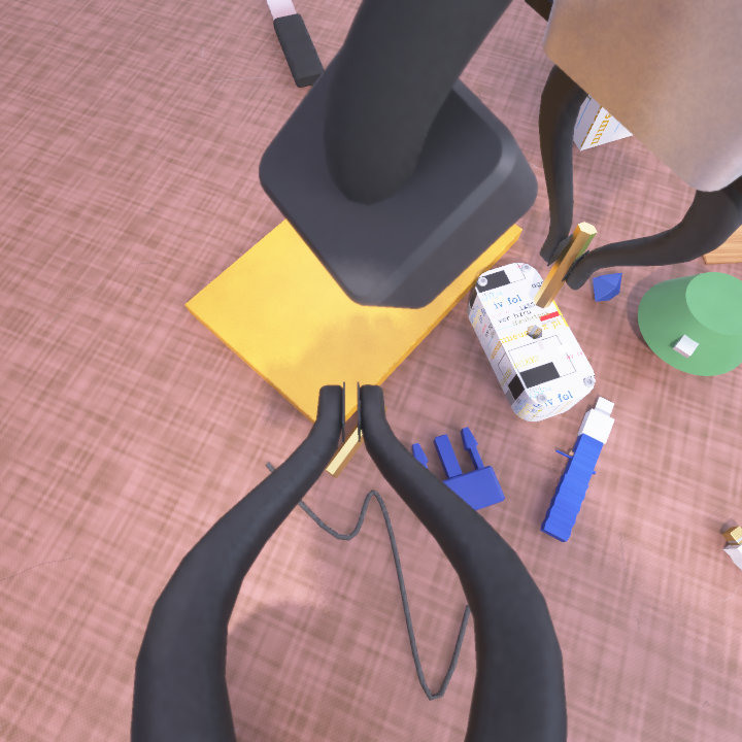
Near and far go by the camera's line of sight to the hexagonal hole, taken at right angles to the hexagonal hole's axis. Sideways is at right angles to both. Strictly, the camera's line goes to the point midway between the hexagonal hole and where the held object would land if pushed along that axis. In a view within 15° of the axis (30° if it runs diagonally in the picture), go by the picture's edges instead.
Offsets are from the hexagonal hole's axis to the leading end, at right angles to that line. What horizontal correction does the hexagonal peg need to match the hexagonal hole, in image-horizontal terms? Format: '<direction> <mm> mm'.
right 5 mm
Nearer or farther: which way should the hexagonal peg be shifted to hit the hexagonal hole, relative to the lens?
Nearer
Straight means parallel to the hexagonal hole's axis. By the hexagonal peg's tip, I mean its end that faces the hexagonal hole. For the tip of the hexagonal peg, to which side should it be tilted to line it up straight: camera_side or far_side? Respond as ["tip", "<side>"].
["tip", "far_side"]
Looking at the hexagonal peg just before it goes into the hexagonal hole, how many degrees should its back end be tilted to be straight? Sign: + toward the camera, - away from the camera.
+18°
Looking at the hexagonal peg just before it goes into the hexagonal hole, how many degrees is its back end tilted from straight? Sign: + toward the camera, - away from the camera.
-18°
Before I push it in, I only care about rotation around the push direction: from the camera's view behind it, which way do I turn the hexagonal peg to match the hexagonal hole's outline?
Clockwise
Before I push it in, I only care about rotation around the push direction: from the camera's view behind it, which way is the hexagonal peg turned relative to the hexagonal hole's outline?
Counterclockwise
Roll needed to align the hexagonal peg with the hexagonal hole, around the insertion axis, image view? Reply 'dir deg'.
cw 12
